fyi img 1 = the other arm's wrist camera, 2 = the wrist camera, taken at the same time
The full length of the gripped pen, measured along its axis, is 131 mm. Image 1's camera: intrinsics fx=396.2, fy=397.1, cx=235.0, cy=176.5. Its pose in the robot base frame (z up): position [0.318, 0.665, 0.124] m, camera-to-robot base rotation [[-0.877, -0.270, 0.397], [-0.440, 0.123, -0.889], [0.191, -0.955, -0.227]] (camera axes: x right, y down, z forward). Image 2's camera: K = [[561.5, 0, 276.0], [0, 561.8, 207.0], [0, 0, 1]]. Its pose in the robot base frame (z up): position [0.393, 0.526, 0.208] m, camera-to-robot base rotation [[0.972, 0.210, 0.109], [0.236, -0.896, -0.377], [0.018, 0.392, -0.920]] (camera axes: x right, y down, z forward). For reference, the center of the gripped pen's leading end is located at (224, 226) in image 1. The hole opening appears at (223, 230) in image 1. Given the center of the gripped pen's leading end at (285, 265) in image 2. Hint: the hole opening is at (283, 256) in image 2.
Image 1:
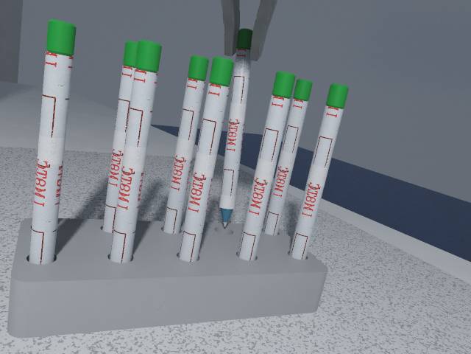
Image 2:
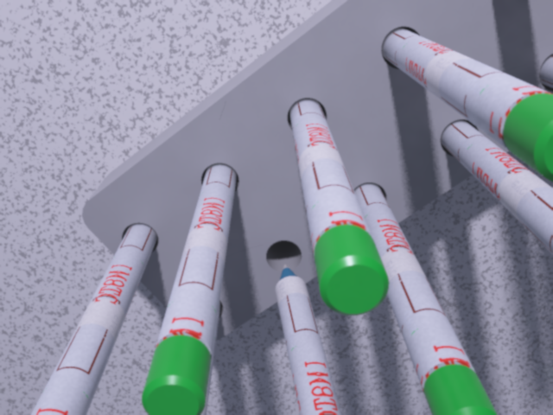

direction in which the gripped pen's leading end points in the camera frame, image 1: [-0.11, 0.99, 0.08]
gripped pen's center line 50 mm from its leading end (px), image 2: (310, 369)
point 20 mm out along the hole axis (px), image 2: (285, 284)
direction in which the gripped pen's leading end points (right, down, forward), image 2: [-0.13, -0.51, 0.85]
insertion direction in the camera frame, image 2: [-0.02, -0.39, 0.92]
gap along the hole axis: 2 mm
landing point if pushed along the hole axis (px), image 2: (285, 263)
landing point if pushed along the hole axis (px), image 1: (224, 229)
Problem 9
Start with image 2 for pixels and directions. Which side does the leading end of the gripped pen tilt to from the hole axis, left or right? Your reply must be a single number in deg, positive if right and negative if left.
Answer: -6
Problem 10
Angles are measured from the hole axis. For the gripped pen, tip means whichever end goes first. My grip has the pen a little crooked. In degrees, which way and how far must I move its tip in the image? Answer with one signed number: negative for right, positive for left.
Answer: -6°
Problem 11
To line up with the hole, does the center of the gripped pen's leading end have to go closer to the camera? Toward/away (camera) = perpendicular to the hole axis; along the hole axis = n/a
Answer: yes
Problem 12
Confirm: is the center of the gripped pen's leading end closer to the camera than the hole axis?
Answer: no
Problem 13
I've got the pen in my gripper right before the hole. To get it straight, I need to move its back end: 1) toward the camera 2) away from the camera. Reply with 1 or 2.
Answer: 1
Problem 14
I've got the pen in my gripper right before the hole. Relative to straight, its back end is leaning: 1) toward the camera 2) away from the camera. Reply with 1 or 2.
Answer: 2
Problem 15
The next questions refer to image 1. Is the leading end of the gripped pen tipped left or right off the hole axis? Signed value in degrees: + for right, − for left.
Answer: 5
